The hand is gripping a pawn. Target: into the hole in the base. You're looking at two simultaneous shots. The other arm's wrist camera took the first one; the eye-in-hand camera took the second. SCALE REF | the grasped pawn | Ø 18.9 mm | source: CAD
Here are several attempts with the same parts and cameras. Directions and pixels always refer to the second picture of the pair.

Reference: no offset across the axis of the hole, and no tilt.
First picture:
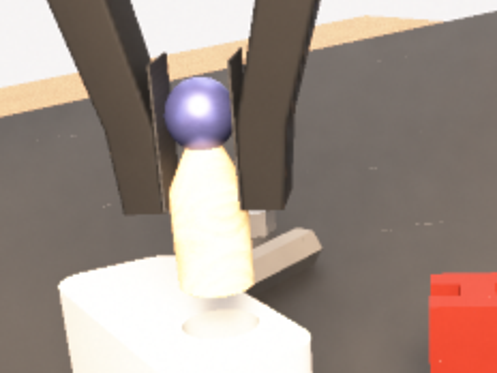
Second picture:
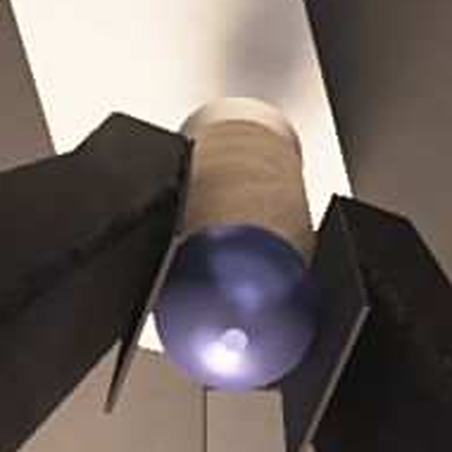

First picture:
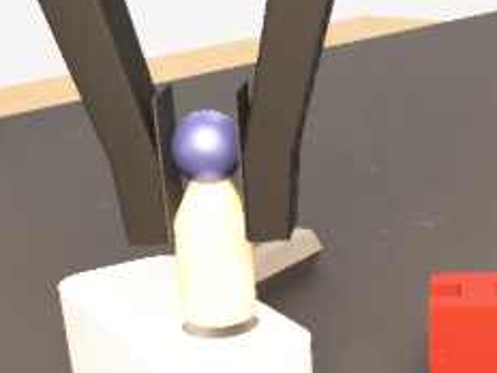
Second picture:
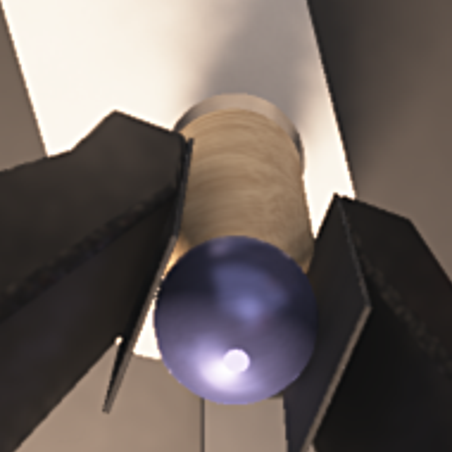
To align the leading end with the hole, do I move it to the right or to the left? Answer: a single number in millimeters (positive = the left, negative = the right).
-0.2
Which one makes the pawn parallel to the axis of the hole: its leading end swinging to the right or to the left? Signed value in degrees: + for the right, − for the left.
+1
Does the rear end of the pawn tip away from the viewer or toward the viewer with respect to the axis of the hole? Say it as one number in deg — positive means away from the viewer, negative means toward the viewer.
+4
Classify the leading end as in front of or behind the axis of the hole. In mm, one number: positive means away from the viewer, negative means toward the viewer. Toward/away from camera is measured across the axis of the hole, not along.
+0.4
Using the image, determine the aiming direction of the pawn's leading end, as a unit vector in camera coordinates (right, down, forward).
[0.00, -0.29, 0.96]
